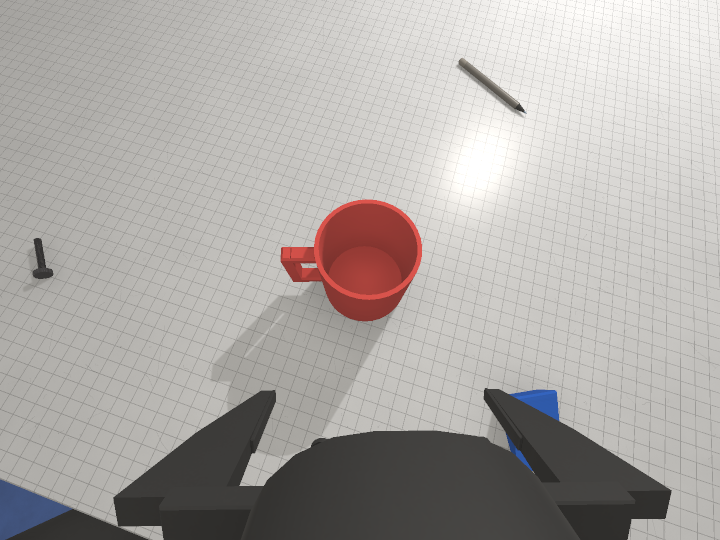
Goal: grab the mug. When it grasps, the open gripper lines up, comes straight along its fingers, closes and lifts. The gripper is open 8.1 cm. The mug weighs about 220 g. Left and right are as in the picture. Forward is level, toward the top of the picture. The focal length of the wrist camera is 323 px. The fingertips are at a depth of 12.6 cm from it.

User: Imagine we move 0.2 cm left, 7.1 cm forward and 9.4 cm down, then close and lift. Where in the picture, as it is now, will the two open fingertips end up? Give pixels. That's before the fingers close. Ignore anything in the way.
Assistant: [311, 286] and [421, 285]

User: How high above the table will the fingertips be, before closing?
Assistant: 8.4 cm

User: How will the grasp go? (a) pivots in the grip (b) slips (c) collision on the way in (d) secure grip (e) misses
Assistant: b

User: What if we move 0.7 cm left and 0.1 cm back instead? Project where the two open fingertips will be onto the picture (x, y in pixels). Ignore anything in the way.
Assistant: [257, 397] and [465, 396]

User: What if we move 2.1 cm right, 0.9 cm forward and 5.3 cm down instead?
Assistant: [337, 373] and [483, 372]
